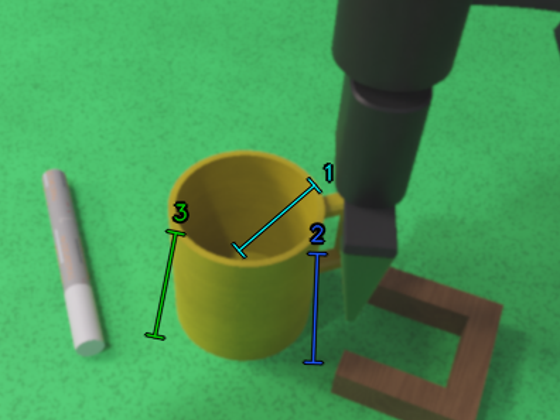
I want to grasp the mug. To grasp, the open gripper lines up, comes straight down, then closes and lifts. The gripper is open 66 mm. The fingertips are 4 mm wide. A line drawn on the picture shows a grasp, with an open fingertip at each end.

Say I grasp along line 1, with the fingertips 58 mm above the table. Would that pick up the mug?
Yes
